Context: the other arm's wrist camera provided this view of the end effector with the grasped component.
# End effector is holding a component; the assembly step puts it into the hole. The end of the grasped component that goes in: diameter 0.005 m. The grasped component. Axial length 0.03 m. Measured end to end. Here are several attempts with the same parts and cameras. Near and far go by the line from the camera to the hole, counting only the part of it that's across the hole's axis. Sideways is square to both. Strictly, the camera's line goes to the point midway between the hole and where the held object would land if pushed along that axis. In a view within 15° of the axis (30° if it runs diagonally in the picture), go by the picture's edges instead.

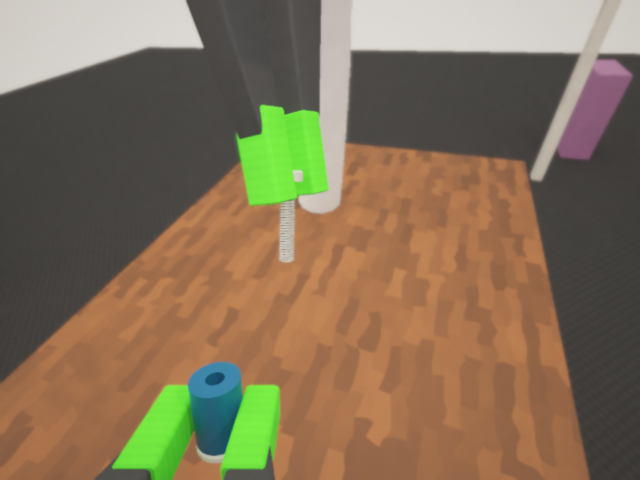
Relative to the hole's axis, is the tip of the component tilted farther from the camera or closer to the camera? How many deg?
closer, 4°
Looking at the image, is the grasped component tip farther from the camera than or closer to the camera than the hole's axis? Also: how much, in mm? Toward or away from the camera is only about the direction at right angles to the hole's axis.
farther, 24.5 mm
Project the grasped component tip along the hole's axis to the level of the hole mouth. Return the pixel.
(288, 322)
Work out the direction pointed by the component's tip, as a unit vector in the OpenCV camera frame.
[-0.05, 0.97, 0.23]
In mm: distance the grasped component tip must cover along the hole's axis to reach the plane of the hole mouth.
24.5 mm

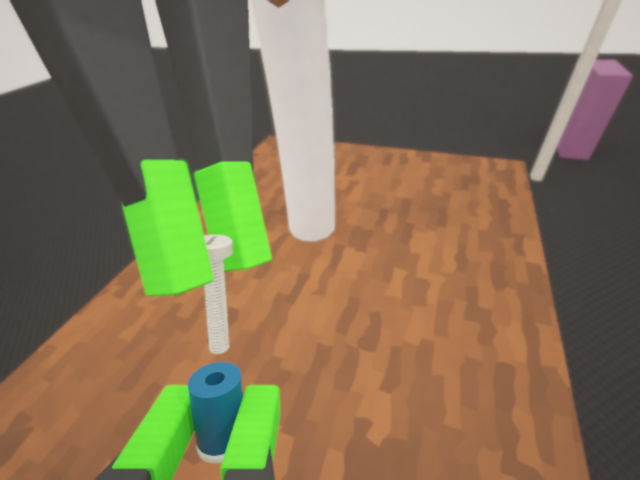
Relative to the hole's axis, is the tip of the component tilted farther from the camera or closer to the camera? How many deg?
farther, 2°
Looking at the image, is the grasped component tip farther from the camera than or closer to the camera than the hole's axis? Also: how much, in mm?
closer, 2.6 mm
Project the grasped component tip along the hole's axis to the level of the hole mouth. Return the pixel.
(223, 382)
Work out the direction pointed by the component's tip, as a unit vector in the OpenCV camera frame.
[-0.03, 0.95, 0.31]
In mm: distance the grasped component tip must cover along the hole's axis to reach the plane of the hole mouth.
11.2 mm

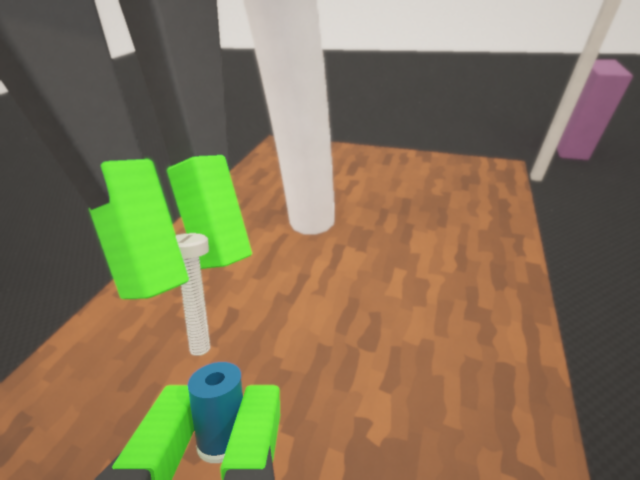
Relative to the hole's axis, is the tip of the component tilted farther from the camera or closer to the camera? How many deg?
0°
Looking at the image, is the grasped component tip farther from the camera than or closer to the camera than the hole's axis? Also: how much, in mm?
closer, 2.5 mm
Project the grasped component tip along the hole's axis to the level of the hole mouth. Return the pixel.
(205, 387)
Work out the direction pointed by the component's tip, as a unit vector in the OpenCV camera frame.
[0.00, 0.95, 0.30]
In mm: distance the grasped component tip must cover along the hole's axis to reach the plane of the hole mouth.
12.0 mm

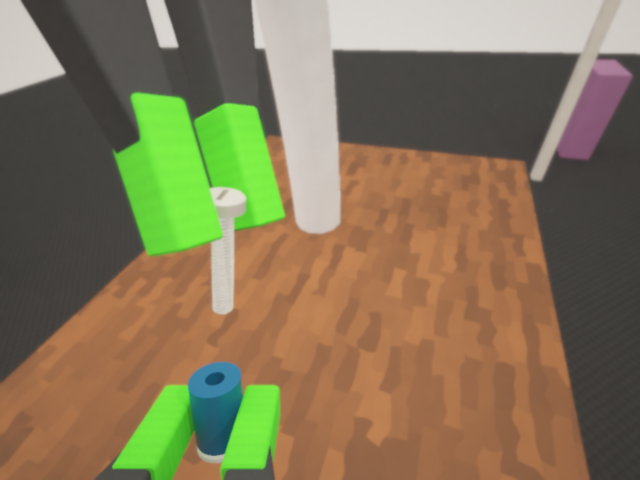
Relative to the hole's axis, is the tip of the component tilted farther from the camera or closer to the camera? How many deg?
farther, 13°
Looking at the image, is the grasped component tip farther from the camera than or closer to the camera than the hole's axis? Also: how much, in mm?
closer, 4.4 mm
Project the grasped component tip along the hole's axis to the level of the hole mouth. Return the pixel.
(230, 385)
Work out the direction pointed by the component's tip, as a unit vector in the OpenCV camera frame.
[-0.14, 0.88, 0.46]
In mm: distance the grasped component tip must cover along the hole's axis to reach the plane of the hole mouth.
23.9 mm

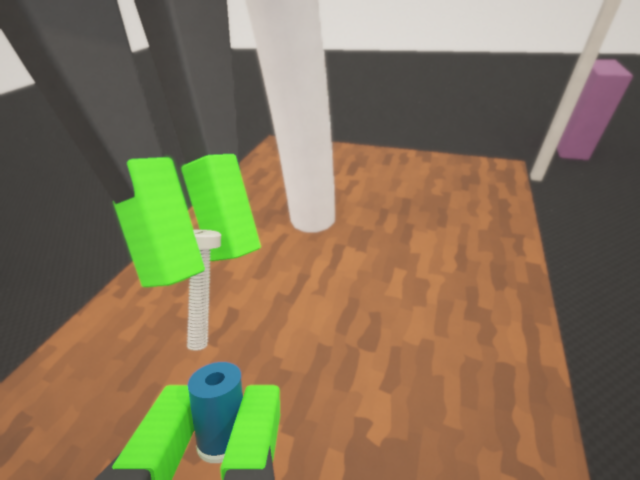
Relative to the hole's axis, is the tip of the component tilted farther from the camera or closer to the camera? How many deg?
closer, 6°
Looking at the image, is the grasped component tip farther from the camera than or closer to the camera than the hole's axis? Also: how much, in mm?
closer, 1.1 mm
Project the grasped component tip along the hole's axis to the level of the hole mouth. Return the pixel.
(202, 384)
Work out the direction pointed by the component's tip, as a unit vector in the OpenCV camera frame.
[-0.09, 0.99, 0.14]
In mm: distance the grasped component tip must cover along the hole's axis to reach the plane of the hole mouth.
12.4 mm

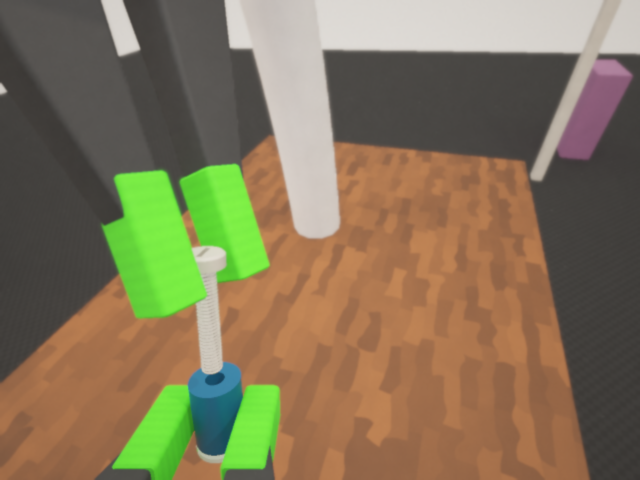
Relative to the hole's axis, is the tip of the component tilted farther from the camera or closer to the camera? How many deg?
0°
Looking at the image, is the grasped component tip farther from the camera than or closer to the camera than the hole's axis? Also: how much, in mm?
closer, 8.7 mm
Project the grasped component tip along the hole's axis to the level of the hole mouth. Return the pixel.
(216, 401)
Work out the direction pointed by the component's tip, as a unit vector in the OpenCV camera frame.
[-0.03, 0.96, 0.28]
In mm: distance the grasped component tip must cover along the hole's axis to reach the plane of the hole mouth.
10.2 mm

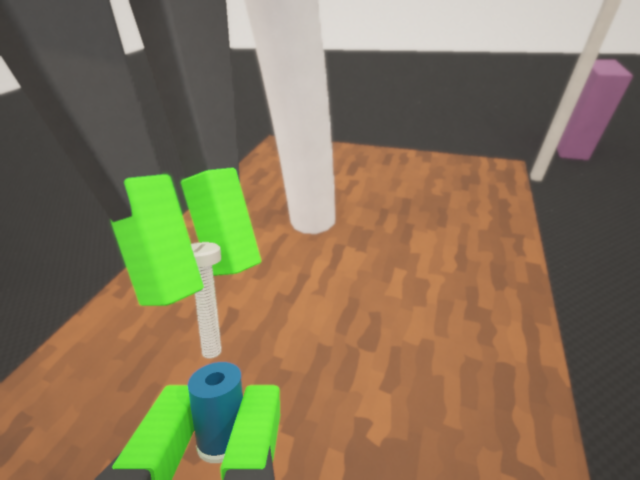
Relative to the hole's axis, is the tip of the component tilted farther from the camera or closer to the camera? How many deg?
0°
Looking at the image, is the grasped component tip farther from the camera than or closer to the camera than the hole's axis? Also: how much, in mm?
0.0 mm
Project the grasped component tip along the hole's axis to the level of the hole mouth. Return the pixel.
(214, 378)
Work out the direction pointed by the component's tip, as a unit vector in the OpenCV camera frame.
[0.00, 0.95, 0.30]
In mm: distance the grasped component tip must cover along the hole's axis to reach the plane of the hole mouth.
8.6 mm

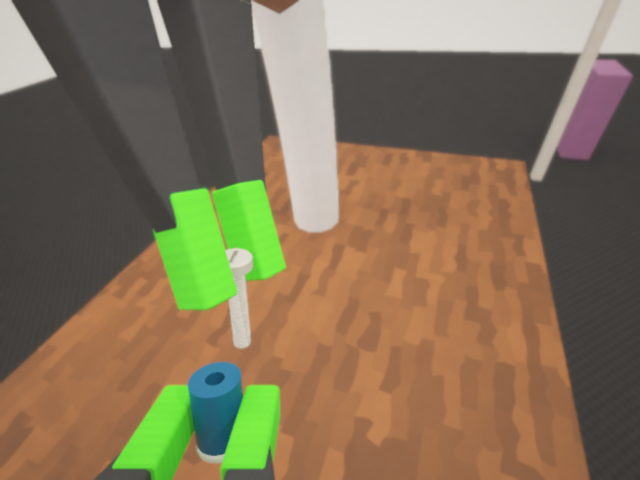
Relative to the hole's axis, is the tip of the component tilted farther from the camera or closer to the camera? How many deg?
farther, 10°
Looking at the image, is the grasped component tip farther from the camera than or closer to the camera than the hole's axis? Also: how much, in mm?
farther, 7.0 mm
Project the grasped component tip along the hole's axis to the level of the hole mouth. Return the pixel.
(243, 357)
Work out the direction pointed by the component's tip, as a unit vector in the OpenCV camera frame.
[-0.04, 0.89, 0.46]
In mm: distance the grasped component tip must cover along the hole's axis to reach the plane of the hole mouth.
5.3 mm
